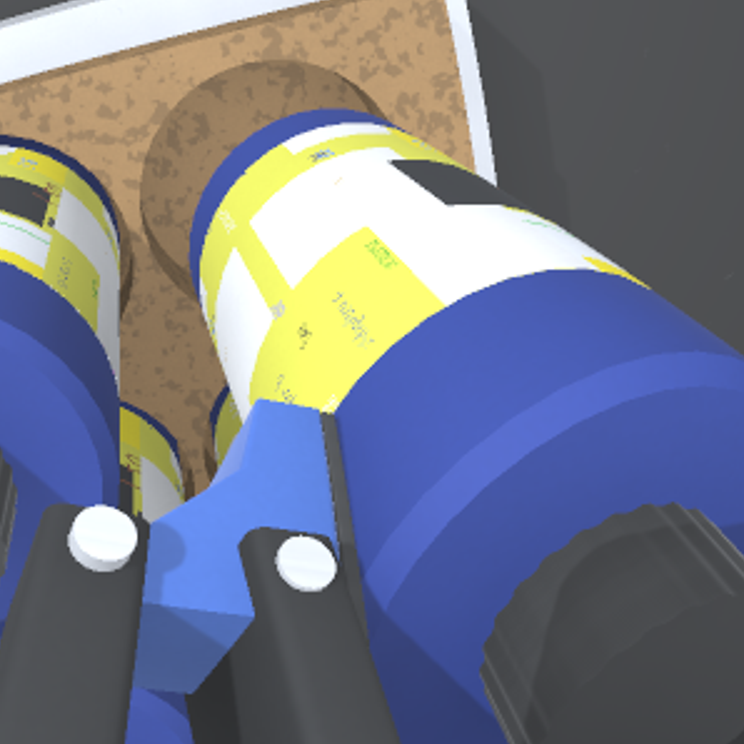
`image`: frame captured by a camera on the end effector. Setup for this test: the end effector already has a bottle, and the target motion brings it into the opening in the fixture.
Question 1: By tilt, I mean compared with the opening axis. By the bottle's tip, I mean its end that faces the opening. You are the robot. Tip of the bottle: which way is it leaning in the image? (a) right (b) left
b

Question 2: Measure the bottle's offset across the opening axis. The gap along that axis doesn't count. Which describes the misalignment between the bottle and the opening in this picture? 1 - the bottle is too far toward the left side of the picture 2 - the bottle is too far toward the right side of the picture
2

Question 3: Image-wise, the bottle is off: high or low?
Low
